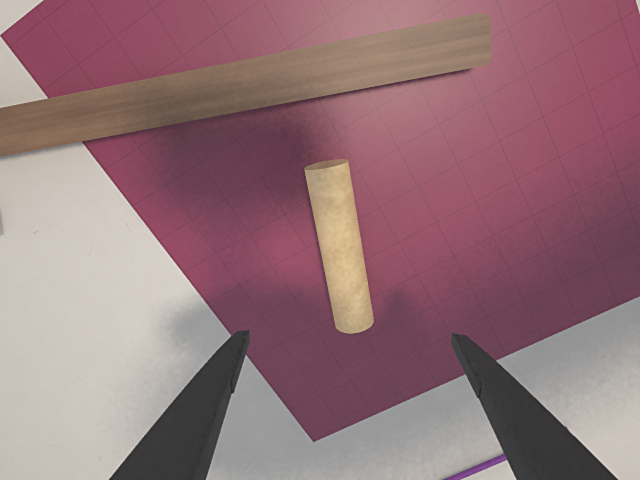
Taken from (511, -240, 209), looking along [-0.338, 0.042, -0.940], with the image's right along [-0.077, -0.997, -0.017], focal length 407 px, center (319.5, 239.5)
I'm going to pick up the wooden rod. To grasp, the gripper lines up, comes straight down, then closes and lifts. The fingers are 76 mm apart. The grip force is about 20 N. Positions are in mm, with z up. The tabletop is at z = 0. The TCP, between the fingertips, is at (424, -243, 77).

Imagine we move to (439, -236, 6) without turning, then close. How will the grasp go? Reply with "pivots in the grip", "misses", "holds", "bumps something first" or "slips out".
holds
